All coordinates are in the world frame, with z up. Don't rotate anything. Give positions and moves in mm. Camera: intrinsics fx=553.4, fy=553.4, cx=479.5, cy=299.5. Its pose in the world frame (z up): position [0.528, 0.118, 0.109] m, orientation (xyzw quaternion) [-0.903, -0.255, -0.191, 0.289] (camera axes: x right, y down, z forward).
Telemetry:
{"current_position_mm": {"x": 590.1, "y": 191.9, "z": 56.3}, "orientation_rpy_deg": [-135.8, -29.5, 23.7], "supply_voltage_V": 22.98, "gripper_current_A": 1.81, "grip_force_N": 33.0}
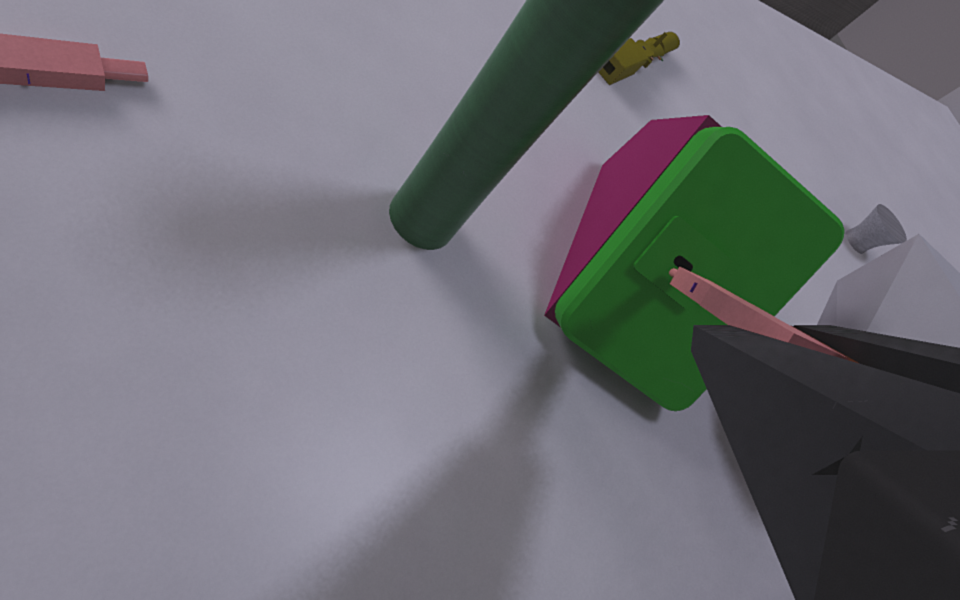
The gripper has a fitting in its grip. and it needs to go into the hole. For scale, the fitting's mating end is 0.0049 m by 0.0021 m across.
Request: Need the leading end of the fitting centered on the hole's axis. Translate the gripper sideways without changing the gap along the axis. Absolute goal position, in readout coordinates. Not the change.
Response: {"x": 590.0, "y": 193.7, "z": 58.5}
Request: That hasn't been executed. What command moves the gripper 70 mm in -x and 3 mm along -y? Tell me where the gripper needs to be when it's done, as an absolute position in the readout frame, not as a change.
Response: {"x": 520.1, "y": 188.9, "z": 56.3}
